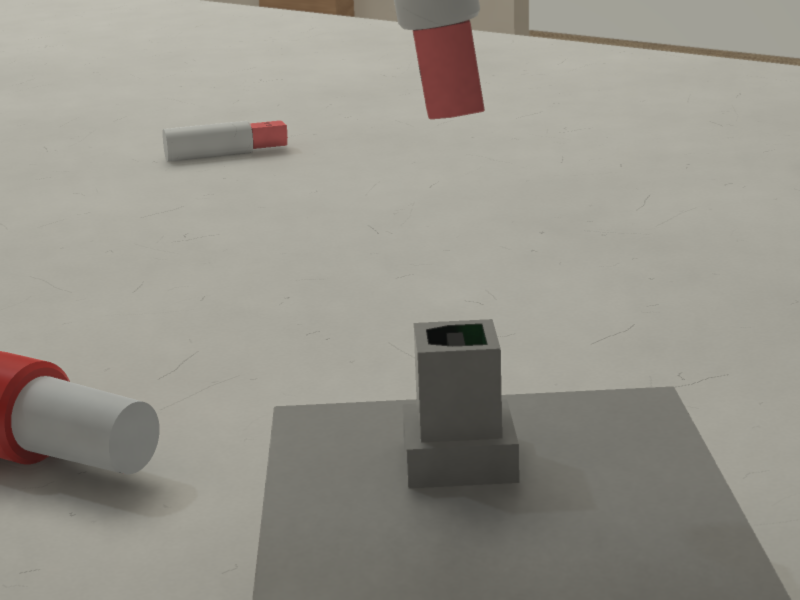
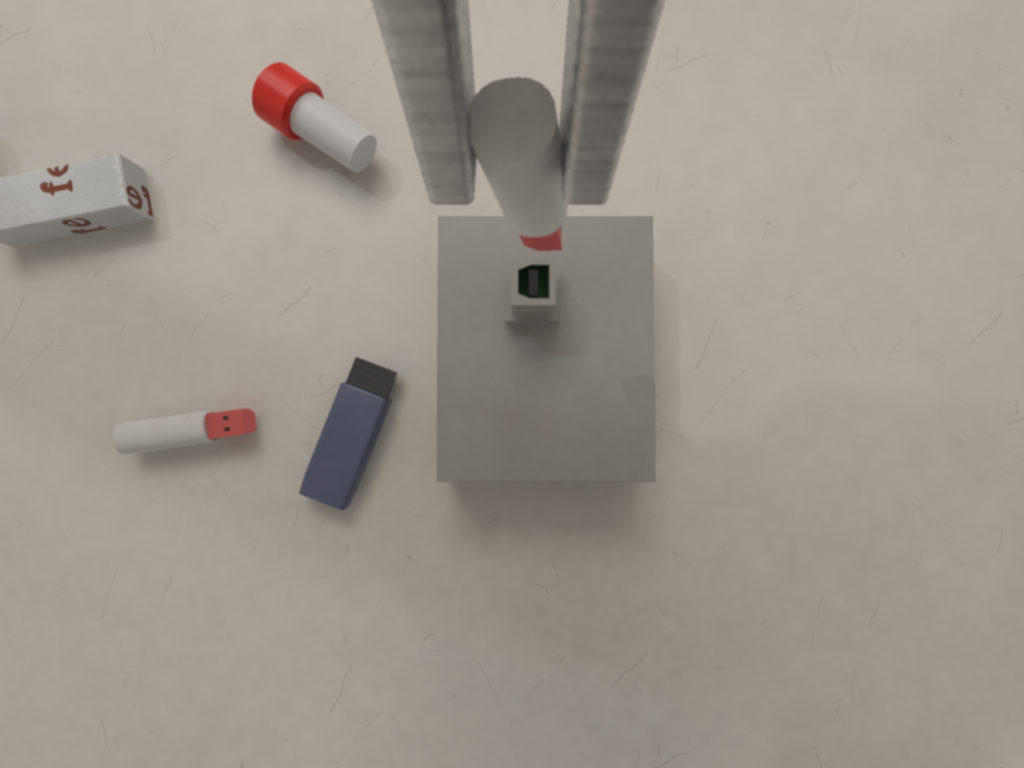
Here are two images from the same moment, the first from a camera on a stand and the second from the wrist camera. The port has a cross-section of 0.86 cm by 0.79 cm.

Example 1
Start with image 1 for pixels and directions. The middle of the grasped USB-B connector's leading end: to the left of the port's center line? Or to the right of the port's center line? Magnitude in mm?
Right, 0.7 mm
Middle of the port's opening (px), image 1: [455, 335]
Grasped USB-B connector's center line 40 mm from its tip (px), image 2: [511, 121]
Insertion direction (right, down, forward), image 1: [0.04, 0.95, 0.32]
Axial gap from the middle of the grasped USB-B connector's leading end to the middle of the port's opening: 30.4 mm
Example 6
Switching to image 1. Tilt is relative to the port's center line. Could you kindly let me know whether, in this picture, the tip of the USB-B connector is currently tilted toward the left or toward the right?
The tip is tilted toward the right.
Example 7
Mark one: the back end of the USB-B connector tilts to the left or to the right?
left
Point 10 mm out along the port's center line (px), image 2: [534, 271]
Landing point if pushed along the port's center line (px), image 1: [461, 328]
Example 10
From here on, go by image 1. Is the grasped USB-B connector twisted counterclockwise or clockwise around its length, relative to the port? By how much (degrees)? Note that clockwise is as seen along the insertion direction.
0 deg
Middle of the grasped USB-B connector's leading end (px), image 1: [455, 110]
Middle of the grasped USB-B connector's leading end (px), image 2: [542, 230]
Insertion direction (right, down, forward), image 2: [0.00, 0.04, 1.00]
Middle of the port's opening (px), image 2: [533, 281]
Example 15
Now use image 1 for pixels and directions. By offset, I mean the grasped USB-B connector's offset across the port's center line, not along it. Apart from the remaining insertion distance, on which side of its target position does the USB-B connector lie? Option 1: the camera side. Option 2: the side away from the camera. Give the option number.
2
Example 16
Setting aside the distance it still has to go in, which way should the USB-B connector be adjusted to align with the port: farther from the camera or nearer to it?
Nearer
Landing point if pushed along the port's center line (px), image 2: [537, 270]
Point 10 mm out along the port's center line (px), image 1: [453, 265]
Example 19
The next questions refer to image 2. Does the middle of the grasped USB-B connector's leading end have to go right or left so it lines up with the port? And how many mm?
Left, 0.9 mm
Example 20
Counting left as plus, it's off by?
-0.9 mm
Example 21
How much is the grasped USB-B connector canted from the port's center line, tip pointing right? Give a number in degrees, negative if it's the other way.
8
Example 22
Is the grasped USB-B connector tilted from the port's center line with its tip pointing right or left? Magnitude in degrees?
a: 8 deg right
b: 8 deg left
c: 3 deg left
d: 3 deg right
a
